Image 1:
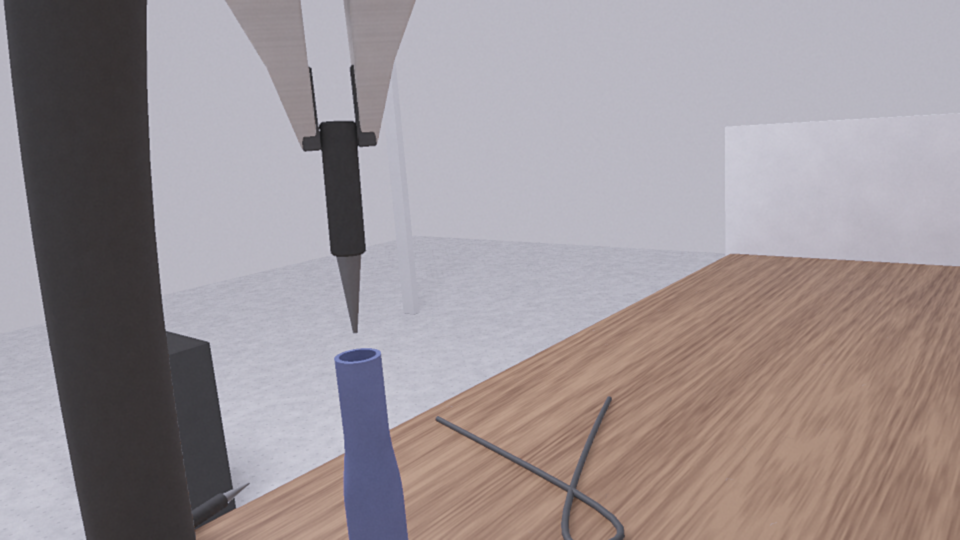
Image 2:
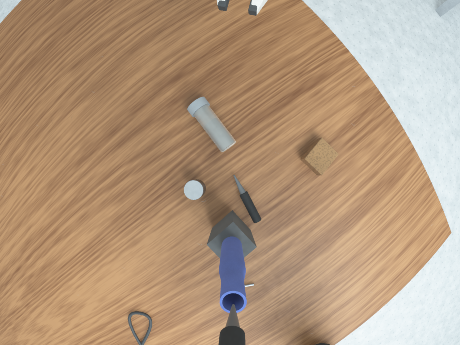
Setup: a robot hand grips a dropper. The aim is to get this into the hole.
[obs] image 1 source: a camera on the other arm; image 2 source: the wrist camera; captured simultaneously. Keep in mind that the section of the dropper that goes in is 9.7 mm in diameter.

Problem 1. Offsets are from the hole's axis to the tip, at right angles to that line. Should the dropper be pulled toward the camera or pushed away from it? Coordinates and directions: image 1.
pushed
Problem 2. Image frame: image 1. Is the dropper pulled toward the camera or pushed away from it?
pulled
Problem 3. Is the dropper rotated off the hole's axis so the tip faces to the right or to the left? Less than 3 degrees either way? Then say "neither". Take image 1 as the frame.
neither
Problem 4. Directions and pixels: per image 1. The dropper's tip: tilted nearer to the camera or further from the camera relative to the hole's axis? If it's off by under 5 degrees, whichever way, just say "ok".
ok
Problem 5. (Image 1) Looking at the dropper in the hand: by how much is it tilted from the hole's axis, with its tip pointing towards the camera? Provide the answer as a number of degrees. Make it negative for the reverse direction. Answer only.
+1
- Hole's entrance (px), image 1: (357, 355)
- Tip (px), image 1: (355, 332)
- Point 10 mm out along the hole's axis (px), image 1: (354, 331)
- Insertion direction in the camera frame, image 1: [0.07, 0.98, 0.20]
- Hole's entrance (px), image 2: (233, 302)
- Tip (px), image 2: (233, 305)
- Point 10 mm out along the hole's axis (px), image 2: (233, 309)
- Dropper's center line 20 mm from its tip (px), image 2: (232, 322)
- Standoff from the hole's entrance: 10.3 mm
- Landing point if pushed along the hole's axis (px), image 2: (233, 297)
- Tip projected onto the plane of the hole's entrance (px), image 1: (358, 358)
